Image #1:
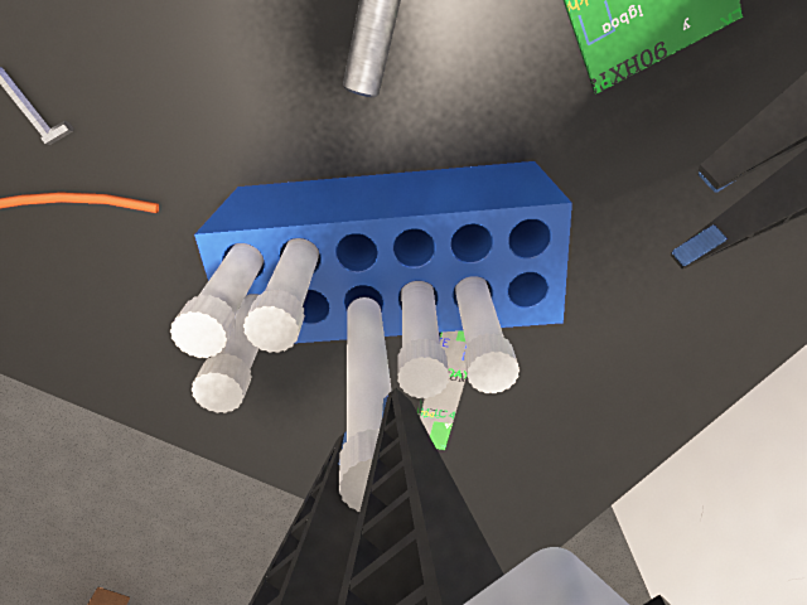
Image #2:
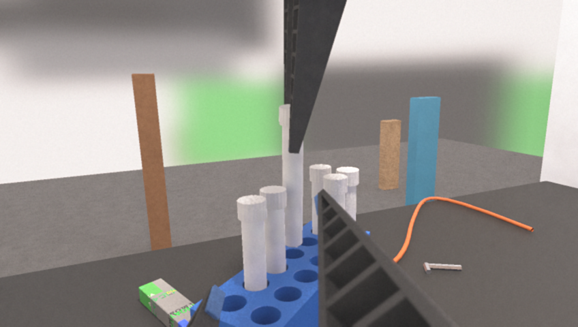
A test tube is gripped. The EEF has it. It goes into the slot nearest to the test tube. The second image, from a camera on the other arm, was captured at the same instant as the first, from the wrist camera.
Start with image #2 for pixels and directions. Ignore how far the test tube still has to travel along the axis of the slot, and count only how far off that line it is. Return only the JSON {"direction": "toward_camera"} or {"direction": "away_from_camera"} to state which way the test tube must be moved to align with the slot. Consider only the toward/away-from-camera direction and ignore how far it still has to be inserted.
{"direction": "away_from_camera"}
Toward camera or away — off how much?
1.0 mm toward the camera.
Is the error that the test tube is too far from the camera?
No
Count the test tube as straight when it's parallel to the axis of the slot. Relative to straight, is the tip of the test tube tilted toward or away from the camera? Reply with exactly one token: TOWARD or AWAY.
AWAY
